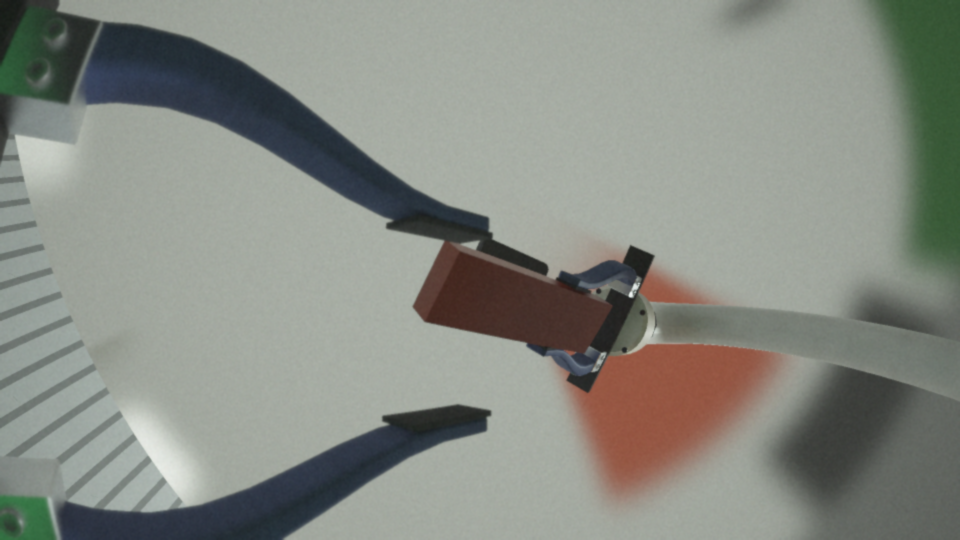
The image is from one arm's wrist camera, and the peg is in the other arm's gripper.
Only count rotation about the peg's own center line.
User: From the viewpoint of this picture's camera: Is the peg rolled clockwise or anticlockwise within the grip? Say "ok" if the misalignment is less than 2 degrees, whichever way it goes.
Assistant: clockwise

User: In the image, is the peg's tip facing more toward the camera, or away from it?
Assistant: toward
